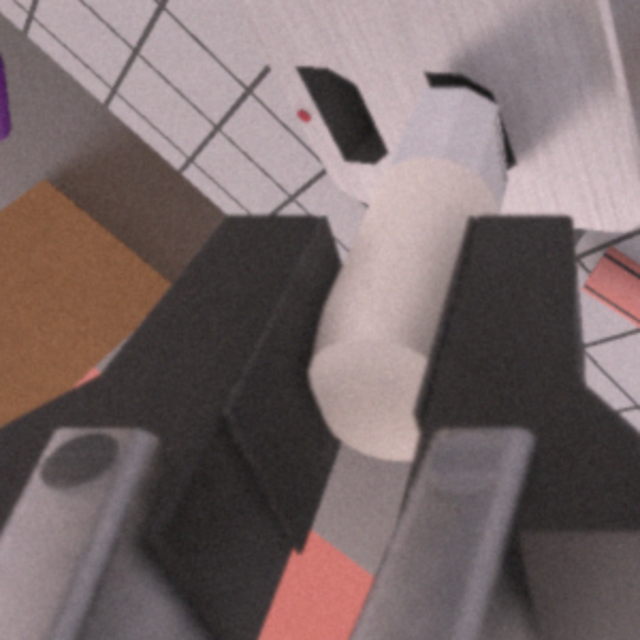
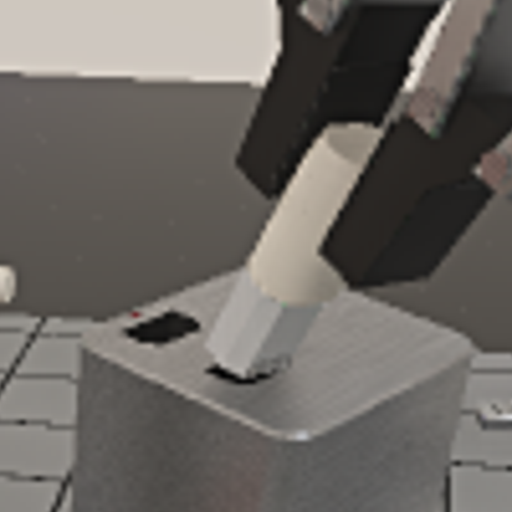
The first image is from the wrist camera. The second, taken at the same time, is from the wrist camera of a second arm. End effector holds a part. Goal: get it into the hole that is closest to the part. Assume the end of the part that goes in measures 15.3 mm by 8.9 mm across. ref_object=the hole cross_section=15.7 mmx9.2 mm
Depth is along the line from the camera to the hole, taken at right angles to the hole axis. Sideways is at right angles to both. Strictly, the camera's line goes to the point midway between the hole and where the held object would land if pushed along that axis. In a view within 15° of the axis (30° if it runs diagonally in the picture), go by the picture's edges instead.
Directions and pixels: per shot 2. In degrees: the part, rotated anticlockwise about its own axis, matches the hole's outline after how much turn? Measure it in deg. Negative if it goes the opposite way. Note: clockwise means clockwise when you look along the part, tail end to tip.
9
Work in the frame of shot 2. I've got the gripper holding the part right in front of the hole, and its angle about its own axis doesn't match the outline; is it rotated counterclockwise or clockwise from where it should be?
It's rotated 9° clockwise from where it should be.
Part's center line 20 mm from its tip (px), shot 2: [299, 269]
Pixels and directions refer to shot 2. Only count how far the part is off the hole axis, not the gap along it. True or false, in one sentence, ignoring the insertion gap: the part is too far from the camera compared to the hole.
False, it is not too far from the camera.
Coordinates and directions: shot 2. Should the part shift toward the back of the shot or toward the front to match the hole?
Toward the back
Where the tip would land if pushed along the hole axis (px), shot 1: [476, 132]
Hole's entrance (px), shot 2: [250, 367]
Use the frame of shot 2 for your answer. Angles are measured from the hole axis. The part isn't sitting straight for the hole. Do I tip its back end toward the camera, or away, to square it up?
Away
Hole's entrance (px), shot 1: [474, 127]
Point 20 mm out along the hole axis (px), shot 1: [392, 228]
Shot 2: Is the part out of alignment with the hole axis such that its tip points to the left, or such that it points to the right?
Left
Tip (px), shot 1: [469, 142]
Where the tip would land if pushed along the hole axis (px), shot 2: [247, 368]
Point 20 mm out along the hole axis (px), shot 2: [264, 261]
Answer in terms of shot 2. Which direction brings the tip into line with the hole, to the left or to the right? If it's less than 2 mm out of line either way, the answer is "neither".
neither
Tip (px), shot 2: [249, 357]
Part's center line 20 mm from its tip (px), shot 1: [438, 237]
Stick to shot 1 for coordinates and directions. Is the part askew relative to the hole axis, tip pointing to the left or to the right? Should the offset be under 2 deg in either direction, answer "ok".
Left
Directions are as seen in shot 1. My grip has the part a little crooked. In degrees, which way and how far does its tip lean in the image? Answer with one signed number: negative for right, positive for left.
11°
